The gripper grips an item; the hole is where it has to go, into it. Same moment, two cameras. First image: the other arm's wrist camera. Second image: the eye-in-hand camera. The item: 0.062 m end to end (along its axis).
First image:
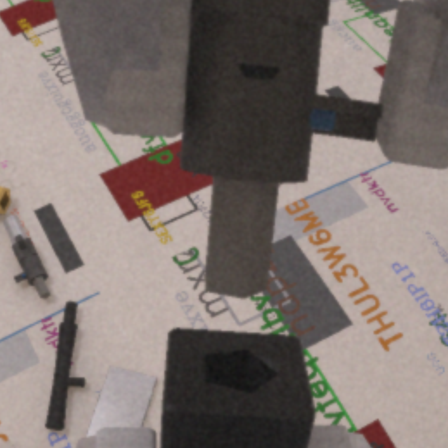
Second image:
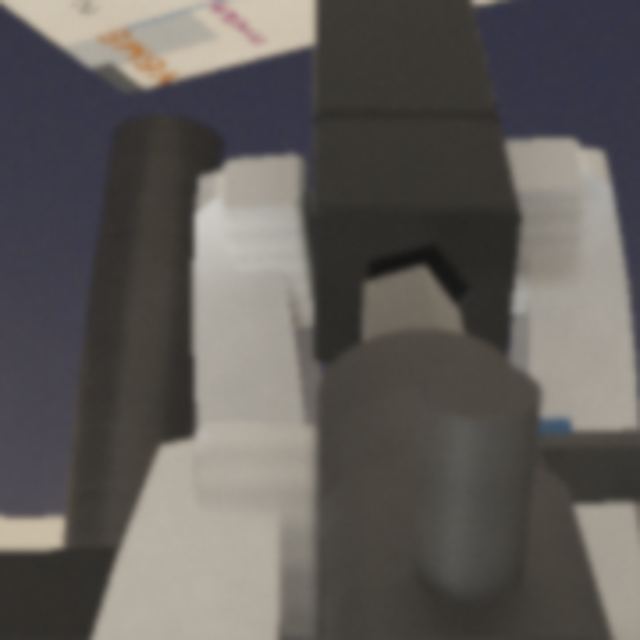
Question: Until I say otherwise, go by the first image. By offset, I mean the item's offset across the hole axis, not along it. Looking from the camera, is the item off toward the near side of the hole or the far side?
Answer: Far side
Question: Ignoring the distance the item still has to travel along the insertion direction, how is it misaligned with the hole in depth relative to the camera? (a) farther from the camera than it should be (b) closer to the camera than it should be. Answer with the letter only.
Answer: a
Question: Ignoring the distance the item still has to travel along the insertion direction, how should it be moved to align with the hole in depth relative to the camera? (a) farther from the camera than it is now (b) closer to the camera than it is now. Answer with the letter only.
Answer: b
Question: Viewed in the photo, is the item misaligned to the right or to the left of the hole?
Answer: Left
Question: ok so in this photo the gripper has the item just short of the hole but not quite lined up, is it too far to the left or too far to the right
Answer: too far to the left
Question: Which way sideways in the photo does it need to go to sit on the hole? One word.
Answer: right
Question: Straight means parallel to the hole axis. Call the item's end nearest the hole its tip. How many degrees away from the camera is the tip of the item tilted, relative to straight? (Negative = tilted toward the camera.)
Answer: -10.2°
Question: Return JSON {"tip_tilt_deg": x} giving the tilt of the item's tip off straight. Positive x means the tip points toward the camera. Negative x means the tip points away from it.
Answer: {"tip_tilt_deg": 10.2}
